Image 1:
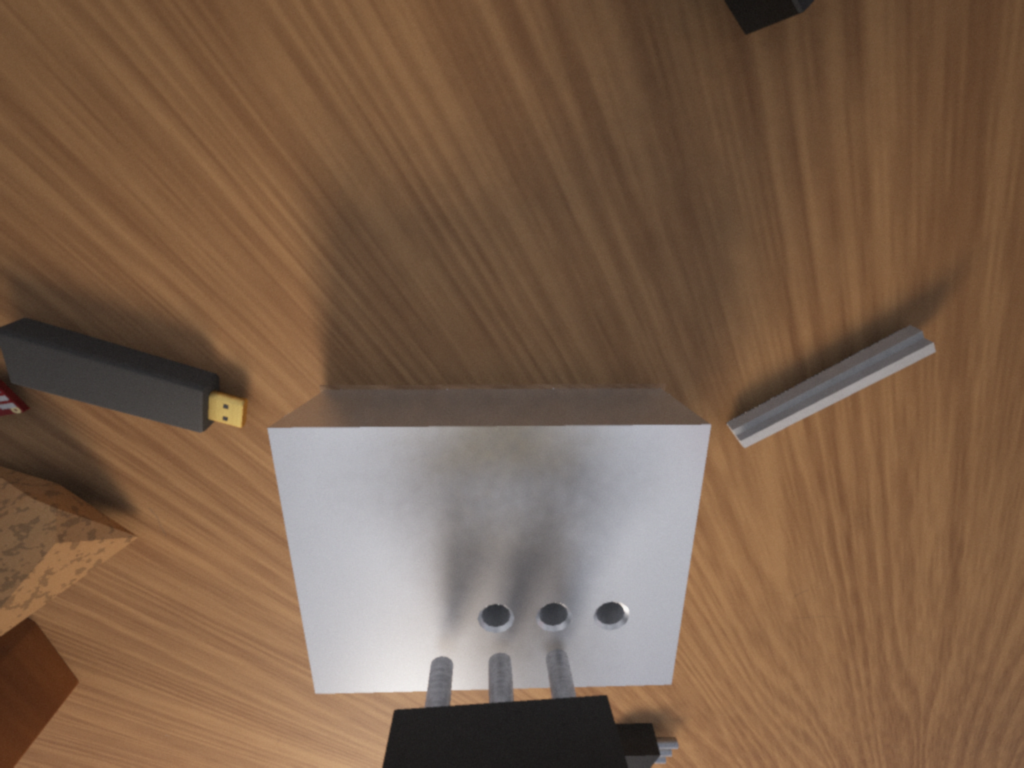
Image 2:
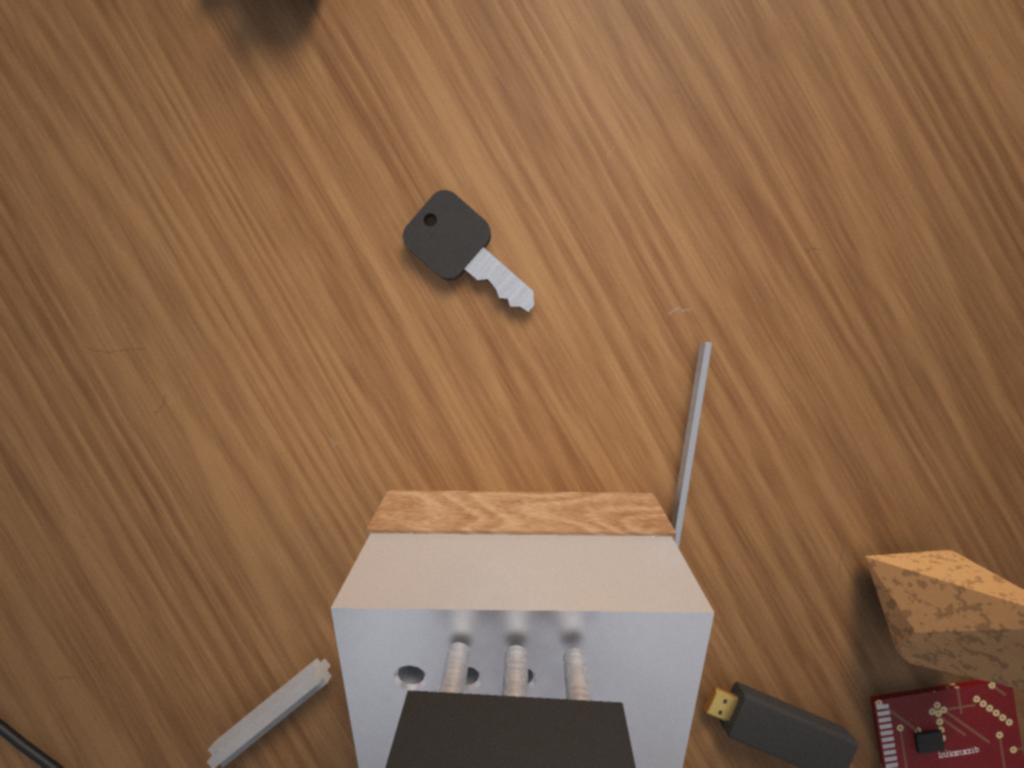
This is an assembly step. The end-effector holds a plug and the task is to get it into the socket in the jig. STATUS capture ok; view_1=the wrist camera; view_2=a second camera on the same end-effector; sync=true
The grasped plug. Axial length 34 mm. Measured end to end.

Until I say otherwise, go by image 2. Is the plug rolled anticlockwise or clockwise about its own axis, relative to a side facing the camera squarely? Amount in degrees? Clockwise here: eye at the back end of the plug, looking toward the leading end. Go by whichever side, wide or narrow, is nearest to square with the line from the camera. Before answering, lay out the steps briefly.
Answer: Across its leading end, its midline runs from (448,650) to (585,657)
Square to the camera, that would run from (448,649) to (585,658)
So it's rolled about 1° anticlockwise
Answer: 1° anticlockwise
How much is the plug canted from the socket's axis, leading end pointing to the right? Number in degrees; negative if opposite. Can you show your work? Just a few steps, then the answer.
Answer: Leading end at (516,653)
10 mm back along its center line: (514,706)
If it were straight, that would be at (516,706)
The difference has a component of 2.2 px to the left
At about 5.45 px/mm, that's 2.2 / 5.45 = 0.4 mm
Its back end leans asin(0.4 / 10) = 2° that way, so its leading end points to the right
Answer: 2
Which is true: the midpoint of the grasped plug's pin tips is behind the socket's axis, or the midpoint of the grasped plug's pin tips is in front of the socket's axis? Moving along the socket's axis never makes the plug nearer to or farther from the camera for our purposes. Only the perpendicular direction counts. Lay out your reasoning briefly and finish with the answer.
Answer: Image 2: leading end at (516,653), socket at (464,678)
Image 1: leading end at (499,661), socket at (553,617)
Let g be the gap along the axis, d the offset away from image 2's camera, and s the offset to the right in image 2
s ≈ 10.6 mm
In image 2 it looks -4.9 mm out along the axis: 0.82 g + 0.57 d - 0.03 s = -4.9
In image 1 it looks 6.4 mm out along the axis: 0.73 g - 0.66 d - 0.15 s = 6.4
Solving: g = 1.6 mm, d = -10.3 mm
Answer: In front
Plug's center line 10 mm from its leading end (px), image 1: (501,713)
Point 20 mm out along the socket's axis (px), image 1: (570,724)
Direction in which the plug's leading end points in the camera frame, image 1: [-0.07, -0.27, 0.96]
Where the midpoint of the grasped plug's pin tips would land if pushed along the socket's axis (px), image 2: (516,646)
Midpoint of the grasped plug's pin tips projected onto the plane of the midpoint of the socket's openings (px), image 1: (499,654)
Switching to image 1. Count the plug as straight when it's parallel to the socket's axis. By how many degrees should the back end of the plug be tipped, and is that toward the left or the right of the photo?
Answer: 2°, toward the left.
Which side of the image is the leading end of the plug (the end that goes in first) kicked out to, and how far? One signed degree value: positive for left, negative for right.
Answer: 2°
